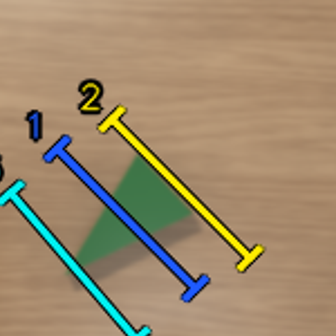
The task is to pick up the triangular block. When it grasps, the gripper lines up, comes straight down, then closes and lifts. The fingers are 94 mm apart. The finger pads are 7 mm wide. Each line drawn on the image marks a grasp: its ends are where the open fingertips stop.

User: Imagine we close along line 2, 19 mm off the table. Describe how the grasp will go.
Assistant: The fingers miss it, and close on air.
